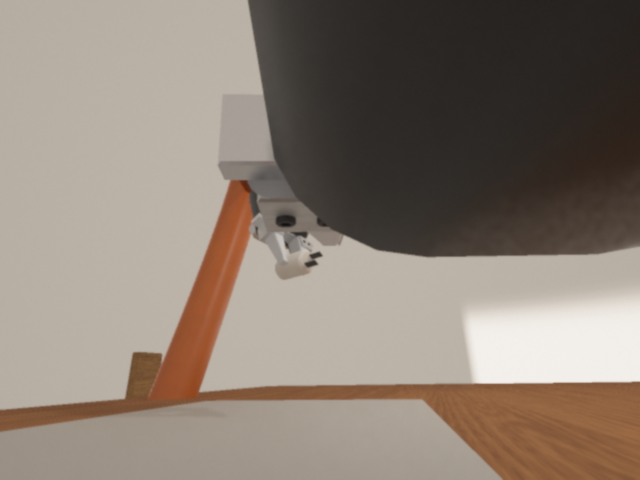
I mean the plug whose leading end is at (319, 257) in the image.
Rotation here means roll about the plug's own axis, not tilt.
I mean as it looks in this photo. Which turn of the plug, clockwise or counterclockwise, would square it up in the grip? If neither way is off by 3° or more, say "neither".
counterclockwise

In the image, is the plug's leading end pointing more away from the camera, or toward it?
toward

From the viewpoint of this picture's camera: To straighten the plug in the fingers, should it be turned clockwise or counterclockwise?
counterclockwise
